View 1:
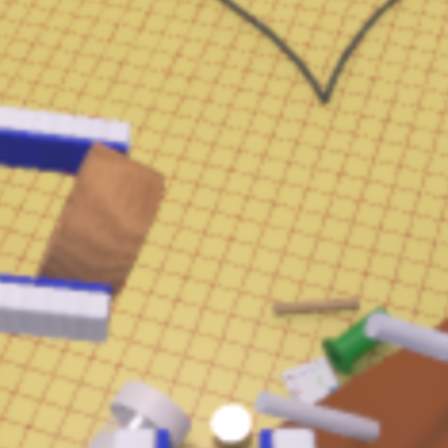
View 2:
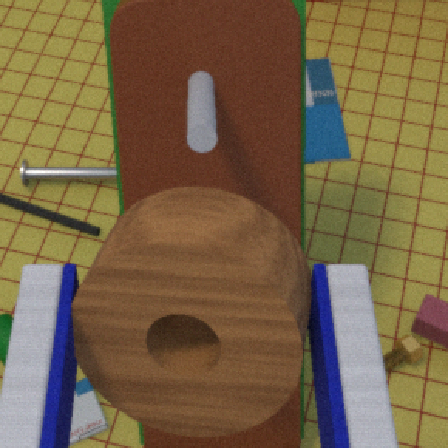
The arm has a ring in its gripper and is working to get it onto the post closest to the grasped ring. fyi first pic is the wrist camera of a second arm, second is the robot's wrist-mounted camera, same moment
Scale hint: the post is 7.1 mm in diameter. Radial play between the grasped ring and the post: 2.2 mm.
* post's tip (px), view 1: [373, 324]
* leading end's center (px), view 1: [133, 243]
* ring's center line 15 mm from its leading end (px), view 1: [74, 216]
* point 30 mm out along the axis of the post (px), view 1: [279, 294]
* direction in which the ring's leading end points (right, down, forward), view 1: [0.89, 0.39, 0.26]
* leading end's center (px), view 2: [204, 281]
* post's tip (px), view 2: [202, 138]
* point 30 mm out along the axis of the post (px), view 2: [203, 189]
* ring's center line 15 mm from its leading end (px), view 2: [186, 335]
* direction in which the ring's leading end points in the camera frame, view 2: [0.19, -0.46, 0.87]
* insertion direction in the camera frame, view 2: [0.00, -0.41, 0.91]
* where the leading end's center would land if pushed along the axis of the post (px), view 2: [201, 131]
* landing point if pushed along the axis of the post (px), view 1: [377, 321]
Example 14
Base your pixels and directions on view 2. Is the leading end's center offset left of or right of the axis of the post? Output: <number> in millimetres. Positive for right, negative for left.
0.0
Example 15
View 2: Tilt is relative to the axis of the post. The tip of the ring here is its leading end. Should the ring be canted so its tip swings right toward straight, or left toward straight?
Left
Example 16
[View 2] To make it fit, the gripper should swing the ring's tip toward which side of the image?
Left
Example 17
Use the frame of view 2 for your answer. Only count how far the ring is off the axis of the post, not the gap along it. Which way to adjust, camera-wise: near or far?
Far.
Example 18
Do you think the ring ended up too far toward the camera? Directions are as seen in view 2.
Yes
